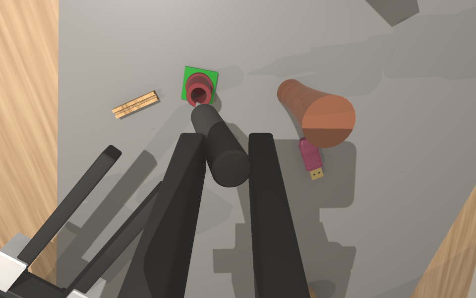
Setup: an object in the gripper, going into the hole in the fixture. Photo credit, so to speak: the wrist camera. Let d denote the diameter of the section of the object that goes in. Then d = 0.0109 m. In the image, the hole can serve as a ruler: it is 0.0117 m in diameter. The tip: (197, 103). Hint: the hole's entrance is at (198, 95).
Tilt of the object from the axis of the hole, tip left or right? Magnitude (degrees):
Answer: Left, 8°

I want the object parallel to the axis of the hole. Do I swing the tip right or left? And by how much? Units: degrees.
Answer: Right, 8°

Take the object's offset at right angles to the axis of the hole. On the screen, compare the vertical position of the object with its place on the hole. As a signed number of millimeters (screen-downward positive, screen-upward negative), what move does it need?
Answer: -1.3 mm

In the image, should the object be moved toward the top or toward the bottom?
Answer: Top
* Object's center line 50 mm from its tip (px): (210, 127)
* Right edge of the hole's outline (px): (206, 95)
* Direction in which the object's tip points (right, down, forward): [-0.25, -0.38, 0.89]

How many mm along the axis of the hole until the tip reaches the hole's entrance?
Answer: Unclear from nearly end-on: about 15 to 38 mm. A look from the side would help.
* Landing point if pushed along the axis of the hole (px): (197, 97)
